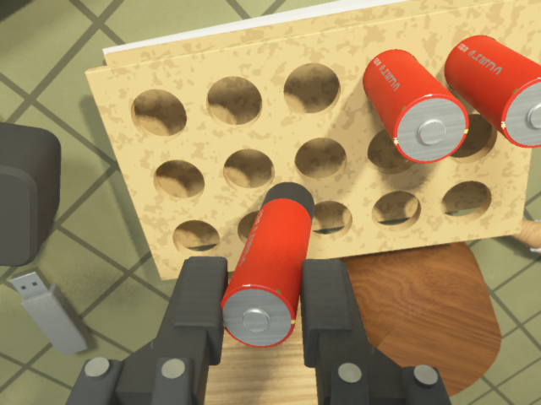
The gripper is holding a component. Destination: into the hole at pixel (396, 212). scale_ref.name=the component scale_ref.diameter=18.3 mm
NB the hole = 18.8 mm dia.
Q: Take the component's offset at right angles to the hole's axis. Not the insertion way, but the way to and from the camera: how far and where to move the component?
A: 18.8 mm farther from the camera

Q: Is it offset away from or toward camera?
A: Toward

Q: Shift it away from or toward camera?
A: Away

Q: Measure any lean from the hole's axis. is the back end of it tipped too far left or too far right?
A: left

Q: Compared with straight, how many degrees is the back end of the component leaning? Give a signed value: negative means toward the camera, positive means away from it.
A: -9.1°

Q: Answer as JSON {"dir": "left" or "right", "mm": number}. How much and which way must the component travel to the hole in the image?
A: {"dir": "right", "mm": 37.2}

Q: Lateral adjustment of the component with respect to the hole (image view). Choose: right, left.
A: Right
